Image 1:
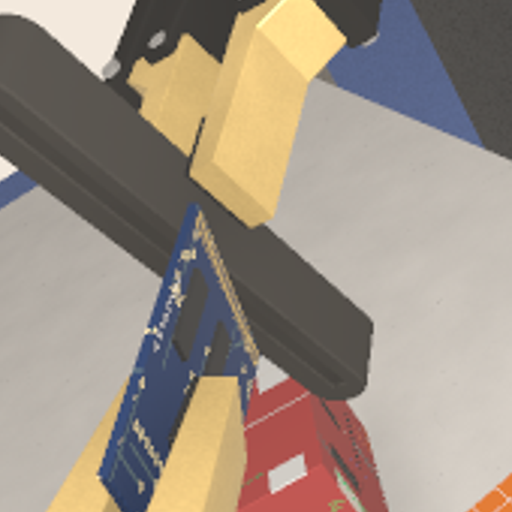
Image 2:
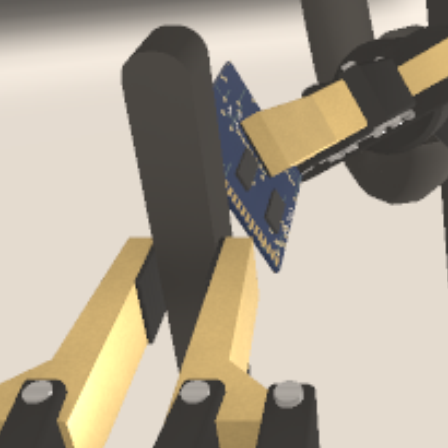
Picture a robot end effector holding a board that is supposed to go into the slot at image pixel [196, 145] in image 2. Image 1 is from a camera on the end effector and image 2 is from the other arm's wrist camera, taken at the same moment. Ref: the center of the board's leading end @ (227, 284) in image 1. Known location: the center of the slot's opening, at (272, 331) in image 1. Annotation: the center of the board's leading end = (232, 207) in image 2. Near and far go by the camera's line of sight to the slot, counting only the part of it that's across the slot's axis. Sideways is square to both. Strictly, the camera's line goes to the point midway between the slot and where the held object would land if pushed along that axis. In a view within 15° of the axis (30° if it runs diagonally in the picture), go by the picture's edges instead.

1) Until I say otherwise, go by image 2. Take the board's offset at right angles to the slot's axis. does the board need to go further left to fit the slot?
yes
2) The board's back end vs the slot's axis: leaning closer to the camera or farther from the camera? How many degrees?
2° farther
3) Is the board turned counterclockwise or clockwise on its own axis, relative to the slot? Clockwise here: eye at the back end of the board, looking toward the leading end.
clockwise
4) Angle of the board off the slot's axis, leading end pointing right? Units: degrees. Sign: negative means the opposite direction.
-1
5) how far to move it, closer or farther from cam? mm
closer, 14.0 mm
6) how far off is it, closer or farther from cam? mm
farther, 14.0 mm
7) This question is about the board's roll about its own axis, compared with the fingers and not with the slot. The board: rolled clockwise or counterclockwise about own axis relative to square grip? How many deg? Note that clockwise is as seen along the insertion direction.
6° counterclockwise
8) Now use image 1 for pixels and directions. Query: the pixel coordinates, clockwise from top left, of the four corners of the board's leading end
(189, 203), (199, 202), (260, 353), (252, 353)
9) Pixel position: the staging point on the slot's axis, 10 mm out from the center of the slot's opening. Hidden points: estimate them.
(264, 374)
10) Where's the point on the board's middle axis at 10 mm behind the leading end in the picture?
(215, 327)
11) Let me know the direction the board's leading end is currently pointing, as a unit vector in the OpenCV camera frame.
[0.06, -0.73, 0.68]
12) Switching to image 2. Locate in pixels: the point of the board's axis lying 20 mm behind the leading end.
(246, 169)
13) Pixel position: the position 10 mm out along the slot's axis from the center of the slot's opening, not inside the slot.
(206, 125)
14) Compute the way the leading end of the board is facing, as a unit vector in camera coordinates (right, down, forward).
[0.00, 0.47, -0.88]
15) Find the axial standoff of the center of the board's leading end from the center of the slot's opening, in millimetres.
2.8
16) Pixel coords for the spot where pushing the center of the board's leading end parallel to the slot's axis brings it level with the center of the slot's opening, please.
(229, 214)
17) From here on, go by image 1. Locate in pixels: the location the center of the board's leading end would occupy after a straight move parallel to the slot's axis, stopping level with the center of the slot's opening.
(230, 272)
